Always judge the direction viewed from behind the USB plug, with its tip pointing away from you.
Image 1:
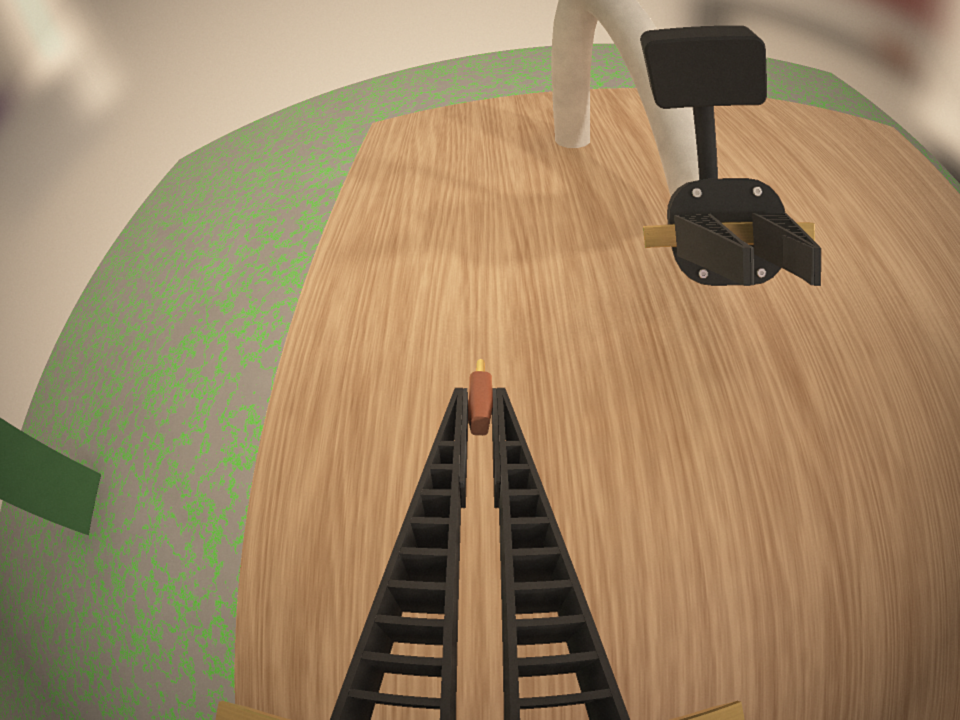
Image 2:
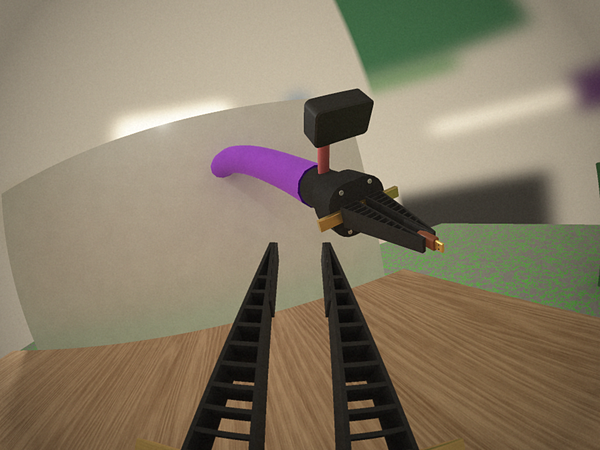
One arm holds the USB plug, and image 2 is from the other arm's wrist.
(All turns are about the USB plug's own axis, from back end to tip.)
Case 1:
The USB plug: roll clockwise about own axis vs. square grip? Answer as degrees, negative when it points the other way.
+5
